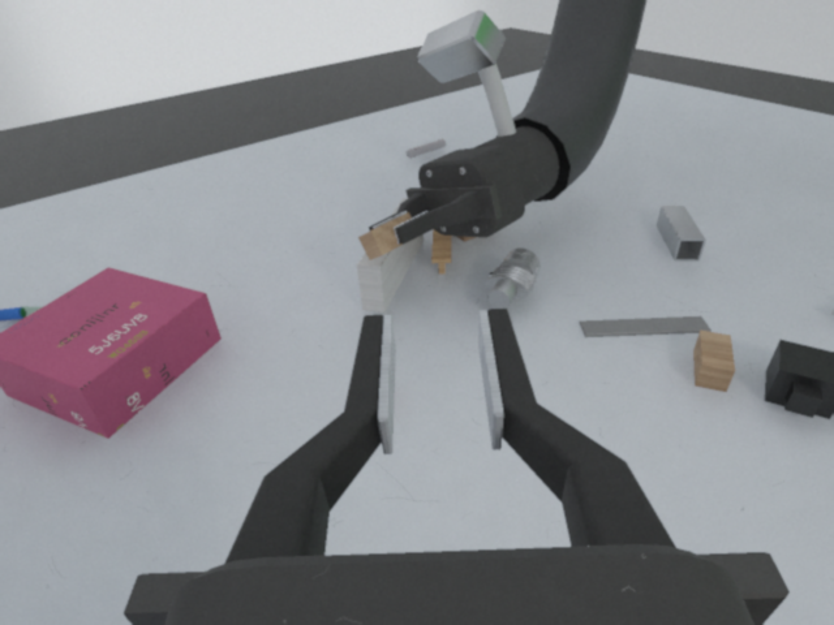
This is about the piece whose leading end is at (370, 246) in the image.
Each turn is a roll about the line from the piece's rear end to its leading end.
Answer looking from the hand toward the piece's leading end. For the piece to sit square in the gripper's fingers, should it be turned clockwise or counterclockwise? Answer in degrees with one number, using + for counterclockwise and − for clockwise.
17
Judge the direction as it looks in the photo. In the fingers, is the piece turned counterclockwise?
yes
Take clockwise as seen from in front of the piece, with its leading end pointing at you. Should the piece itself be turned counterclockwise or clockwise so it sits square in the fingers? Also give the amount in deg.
clockwise, 17°
